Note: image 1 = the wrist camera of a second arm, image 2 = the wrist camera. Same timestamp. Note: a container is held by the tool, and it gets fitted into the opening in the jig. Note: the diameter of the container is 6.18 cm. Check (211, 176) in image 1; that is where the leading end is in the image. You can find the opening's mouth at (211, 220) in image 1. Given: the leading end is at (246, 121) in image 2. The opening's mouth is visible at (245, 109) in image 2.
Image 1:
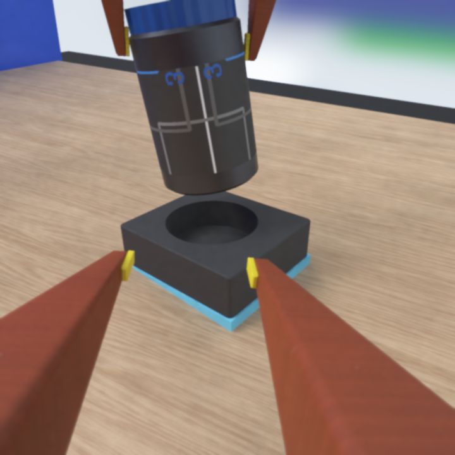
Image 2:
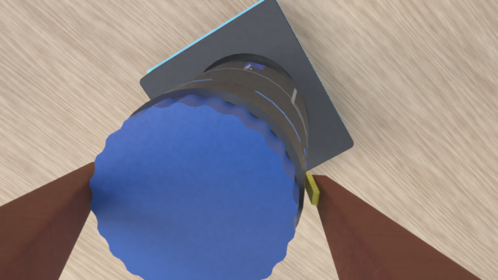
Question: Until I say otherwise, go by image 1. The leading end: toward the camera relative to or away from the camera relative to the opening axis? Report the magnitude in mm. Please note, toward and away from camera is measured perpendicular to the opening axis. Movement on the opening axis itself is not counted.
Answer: Away, 2.4 mm
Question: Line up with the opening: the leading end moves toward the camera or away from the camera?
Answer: Toward
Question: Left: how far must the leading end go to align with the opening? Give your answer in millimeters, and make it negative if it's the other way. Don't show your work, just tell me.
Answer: 0.6
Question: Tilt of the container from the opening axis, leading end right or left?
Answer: Right
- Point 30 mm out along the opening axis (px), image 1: (210, 179)
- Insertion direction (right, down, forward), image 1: [0.01, 0.87, 0.48]
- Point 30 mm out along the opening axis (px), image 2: (244, 124)
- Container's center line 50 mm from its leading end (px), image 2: (226, 151)
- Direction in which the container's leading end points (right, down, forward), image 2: [0.15, -0.28, 0.95]
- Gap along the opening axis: 31.4 mm
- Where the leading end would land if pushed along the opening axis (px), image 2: (247, 105)
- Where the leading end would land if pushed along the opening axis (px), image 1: (212, 218)
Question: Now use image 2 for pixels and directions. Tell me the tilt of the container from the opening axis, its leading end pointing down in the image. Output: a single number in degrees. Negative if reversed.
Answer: 3
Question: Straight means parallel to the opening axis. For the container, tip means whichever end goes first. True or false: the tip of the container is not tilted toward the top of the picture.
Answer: True
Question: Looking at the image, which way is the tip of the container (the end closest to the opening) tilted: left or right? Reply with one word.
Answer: right
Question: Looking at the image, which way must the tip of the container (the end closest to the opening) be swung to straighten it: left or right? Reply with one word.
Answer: left
